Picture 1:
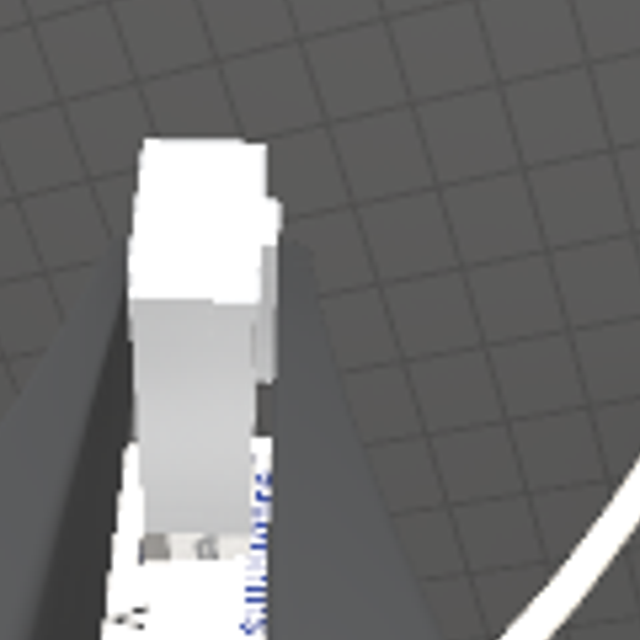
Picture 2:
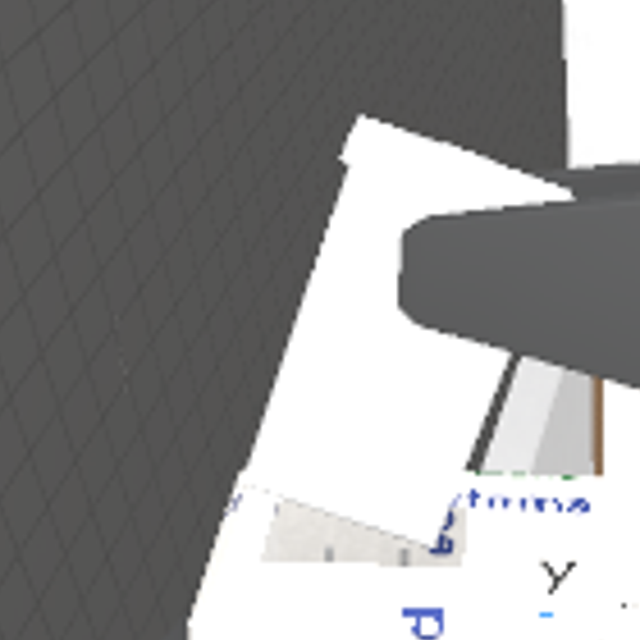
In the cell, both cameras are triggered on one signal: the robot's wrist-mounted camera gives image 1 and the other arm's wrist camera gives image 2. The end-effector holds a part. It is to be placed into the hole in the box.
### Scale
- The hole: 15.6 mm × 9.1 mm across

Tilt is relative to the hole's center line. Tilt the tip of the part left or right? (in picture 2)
Right
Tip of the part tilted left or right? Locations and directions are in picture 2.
Left
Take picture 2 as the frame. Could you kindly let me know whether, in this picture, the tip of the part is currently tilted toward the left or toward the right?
The tip is tilted toward the left.
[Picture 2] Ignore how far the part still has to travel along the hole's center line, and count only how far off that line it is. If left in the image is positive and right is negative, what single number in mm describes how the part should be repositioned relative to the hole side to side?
-2 mm
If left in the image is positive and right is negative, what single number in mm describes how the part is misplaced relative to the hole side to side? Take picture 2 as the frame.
+2 mm
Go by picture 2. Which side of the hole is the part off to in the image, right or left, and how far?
Left, 2 mm
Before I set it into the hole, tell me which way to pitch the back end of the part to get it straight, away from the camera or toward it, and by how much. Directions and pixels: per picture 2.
Toward the camera by 6°
